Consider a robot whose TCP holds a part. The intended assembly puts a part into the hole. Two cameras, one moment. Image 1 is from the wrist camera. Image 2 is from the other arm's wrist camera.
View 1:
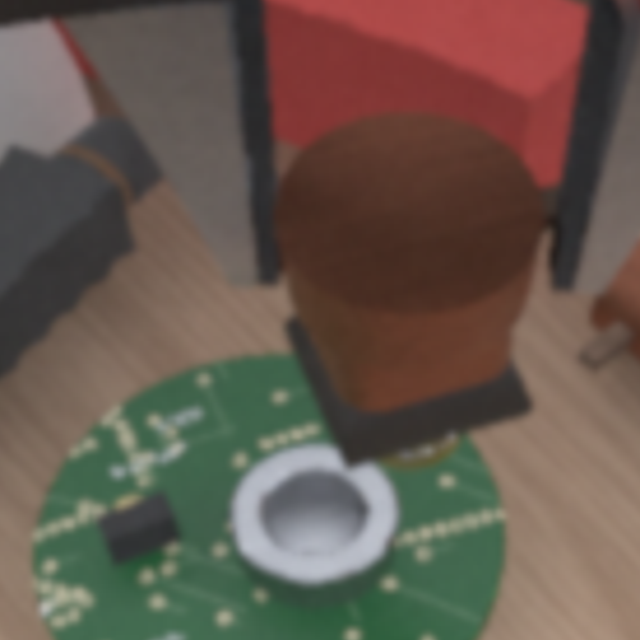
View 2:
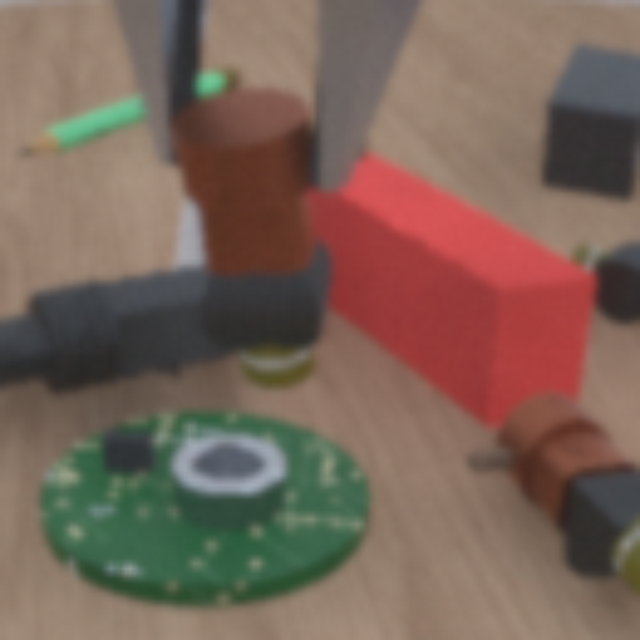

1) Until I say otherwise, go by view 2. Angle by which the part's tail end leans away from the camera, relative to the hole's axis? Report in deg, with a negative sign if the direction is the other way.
-10
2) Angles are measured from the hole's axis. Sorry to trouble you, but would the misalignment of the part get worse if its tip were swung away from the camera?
Yes
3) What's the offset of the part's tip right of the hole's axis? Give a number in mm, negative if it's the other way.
8.7
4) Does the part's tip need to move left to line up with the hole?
Yes
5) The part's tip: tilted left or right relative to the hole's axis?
Right
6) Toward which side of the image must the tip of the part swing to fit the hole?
Left
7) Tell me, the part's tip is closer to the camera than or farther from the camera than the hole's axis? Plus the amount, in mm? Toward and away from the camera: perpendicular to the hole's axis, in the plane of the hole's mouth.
Closer, 6.0 mm
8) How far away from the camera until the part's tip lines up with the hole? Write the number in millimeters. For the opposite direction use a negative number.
6.0
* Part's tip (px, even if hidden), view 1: [407, 421]
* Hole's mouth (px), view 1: [314, 509]
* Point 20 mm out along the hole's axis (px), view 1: [307, 421]
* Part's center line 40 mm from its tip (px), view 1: [409, 248]
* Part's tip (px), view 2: [279, 368]
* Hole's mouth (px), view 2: [228, 461]
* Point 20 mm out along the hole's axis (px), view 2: [227, 360]
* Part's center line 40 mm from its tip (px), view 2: [246, 155]
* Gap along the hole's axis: 21.6 mm
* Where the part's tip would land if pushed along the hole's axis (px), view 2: [278, 479]
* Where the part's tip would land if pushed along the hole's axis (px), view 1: [401, 516]
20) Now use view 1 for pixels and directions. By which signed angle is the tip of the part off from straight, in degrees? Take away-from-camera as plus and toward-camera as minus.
+12°
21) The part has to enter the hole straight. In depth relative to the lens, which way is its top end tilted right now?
Toward the lens
